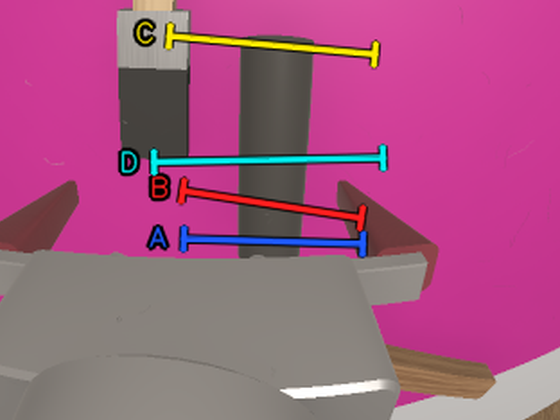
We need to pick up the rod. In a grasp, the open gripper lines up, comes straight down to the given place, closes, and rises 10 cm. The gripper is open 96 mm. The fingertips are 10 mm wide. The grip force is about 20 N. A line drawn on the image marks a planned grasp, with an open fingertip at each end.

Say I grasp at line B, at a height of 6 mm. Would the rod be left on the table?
No.
